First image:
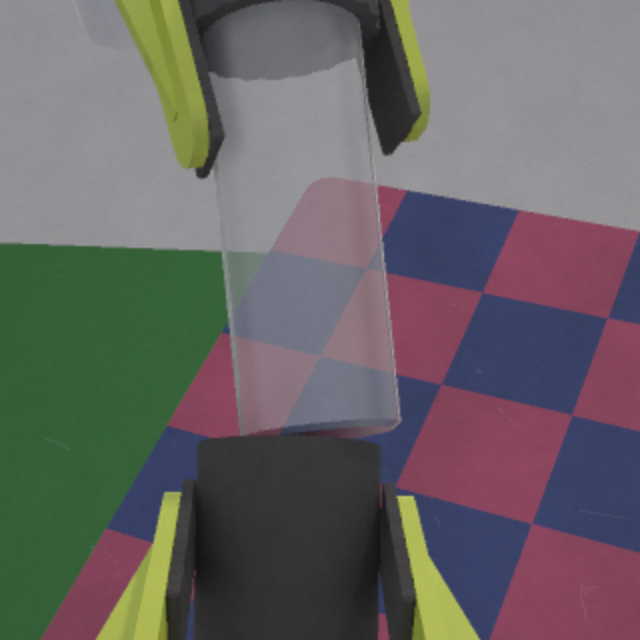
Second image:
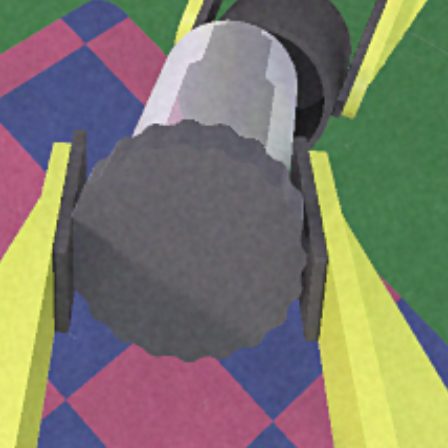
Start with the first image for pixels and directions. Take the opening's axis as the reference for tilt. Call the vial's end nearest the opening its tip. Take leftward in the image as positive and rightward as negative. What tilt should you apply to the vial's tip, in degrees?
6.8°
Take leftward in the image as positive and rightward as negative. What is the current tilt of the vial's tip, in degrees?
-6.8°
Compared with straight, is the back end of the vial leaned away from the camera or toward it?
Toward the camera
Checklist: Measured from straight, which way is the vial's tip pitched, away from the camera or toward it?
The tip is pitched 1.7° away from the camera.
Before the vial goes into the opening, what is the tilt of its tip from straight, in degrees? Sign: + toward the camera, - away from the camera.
-1.7°
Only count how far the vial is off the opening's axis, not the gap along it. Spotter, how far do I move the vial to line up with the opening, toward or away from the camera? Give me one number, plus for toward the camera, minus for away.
-1.1 mm
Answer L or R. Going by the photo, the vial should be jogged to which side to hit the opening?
L
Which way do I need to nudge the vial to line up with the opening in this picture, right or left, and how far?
Left, 5.3 mm
